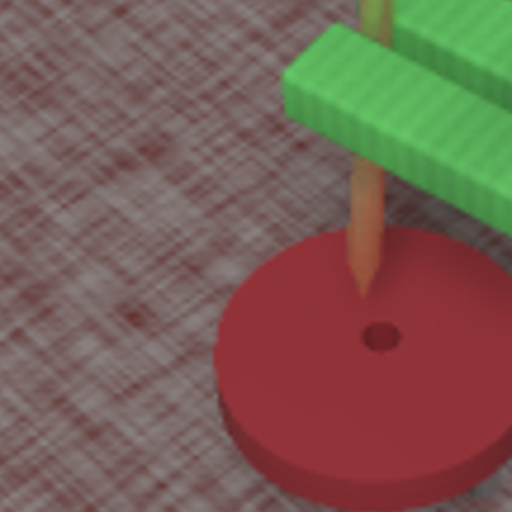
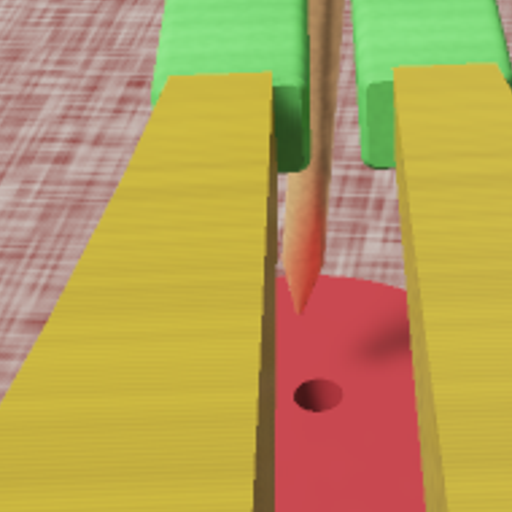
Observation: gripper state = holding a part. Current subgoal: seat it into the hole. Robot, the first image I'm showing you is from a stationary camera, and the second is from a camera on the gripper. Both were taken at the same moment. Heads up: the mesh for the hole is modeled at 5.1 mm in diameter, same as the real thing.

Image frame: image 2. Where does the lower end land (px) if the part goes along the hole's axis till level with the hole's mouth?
[303, 385]
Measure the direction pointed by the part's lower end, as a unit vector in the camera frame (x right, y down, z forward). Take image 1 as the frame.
[-0.01, 0.70, 0.72]
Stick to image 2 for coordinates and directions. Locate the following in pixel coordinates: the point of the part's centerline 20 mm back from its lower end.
[311, 140]
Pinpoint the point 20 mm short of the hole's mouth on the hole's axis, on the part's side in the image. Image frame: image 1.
[377, 237]
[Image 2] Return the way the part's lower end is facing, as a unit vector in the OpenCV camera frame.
[-0.06, 0.92, 0.40]
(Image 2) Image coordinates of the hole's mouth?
[318, 395]
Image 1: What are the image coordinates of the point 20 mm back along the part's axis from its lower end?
[368, 181]
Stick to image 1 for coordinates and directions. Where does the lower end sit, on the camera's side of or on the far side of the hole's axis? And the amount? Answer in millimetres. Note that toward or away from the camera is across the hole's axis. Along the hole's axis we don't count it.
0 mm
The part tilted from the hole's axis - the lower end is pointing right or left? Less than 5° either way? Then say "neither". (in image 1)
neither
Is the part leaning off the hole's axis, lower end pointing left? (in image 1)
Yes
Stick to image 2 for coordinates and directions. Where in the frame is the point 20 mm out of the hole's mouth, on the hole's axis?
[309, 229]
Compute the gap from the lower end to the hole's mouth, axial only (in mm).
9
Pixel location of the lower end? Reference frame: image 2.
[299, 312]
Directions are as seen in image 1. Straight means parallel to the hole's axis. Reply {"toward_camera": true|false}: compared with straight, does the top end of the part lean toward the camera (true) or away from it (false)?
{"toward_camera": false}
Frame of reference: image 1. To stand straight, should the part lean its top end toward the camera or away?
toward
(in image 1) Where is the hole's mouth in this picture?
[381, 337]
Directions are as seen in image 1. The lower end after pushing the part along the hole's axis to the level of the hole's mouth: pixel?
[364, 338]
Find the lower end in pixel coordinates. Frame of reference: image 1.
[362, 293]
